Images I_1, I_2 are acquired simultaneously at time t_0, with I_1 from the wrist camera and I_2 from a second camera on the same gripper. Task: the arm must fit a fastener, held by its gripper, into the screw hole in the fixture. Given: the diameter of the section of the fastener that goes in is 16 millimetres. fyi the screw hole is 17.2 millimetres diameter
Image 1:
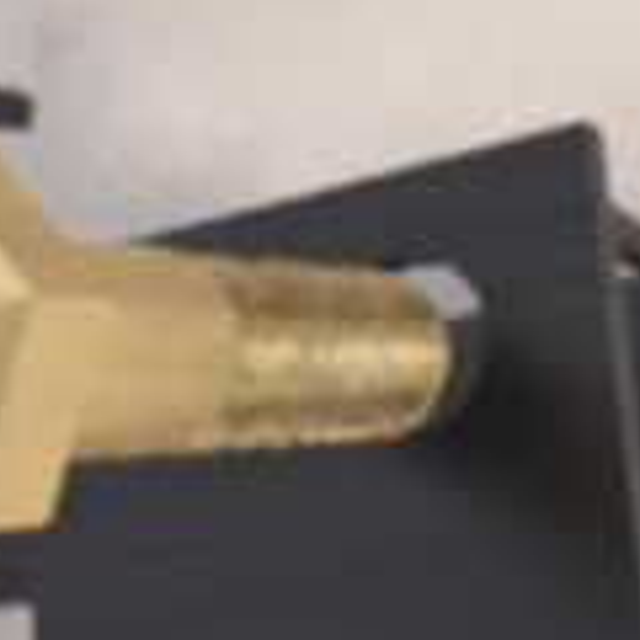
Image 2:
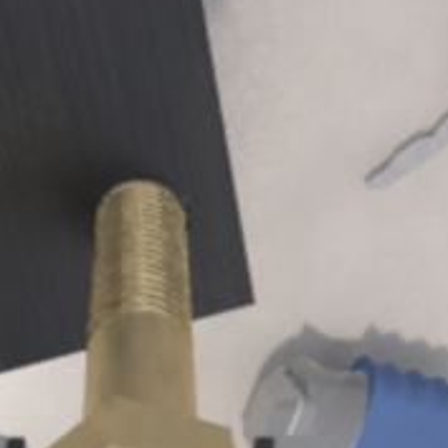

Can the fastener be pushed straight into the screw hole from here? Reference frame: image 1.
No. Tilt the fastener's back end 6.7° toward the top of the picture and 10.7° to the far side, pivoting on its leading end. Move the fastener 1.6 mm toward the top of the picture and 0.5 mm to the near side. Then slide it straight in.
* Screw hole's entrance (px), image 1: (402, 347)
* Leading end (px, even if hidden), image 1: (370, 353)
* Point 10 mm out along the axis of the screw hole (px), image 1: (351, 327)
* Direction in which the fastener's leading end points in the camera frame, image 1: [0.41, -0.02, 0.91]
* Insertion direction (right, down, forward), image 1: [0.52, 0.15, 0.84]
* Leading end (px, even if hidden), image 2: (140, 222)
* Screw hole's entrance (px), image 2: (143, 221)
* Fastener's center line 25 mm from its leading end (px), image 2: (140, 286)
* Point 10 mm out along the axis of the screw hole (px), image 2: (153, 236)
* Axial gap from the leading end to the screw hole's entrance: 4.2 mm
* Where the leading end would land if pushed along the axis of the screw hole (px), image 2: (136, 216)
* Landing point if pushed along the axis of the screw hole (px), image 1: (391, 361)
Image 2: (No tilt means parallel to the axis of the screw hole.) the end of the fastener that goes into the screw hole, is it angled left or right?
right
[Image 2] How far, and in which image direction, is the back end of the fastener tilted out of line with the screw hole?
9.6° to the left
